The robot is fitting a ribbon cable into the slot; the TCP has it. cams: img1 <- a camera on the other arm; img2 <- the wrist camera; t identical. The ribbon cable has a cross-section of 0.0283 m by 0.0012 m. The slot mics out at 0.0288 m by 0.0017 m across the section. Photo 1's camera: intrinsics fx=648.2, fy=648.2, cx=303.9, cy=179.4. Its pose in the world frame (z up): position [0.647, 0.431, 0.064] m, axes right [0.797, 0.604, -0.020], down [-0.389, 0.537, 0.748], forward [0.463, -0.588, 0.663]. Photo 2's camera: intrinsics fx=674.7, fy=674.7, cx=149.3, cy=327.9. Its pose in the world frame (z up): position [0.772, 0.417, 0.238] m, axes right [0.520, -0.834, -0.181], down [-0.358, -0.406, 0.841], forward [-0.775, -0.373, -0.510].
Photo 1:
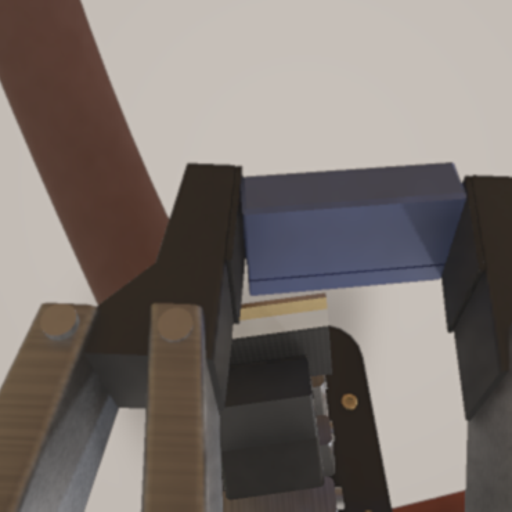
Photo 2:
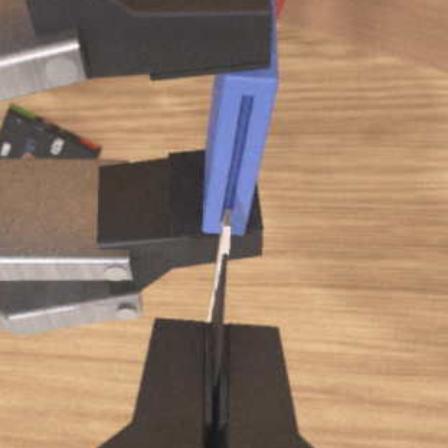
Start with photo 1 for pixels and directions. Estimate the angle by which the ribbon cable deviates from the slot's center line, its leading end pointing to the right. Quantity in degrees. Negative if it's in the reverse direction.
-5.1

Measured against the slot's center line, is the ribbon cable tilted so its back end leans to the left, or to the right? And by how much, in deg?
right, 5.1°

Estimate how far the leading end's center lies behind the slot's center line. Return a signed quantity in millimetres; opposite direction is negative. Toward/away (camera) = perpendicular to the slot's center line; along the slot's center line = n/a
-3

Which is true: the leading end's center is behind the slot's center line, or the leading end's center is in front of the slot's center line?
in front

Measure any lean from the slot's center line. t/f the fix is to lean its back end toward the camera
false
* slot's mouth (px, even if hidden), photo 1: (343,270)
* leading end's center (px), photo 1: (252,304)
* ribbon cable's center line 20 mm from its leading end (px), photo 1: (264,357)
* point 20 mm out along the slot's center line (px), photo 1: (336,325)
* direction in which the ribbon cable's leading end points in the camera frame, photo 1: [-0.07, -0.69, -0.72]
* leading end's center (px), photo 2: (218,266)
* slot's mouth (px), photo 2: (235,167)
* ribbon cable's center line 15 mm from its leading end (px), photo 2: (213,332)
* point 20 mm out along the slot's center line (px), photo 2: (234,263)
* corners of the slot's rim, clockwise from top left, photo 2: (242,96), (254,97), (229,224), (220,224)
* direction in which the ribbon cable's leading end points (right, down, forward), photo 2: [0.11, -0.80, 0.59]
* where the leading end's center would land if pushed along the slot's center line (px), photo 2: (219,233)
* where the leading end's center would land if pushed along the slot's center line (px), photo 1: (250,282)
